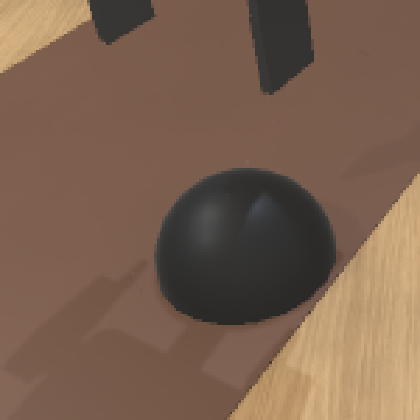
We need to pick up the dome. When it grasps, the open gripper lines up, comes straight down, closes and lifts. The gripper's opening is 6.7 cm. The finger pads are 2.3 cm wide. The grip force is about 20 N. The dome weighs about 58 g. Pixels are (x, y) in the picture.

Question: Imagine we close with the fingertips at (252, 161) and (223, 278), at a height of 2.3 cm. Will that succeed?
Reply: No
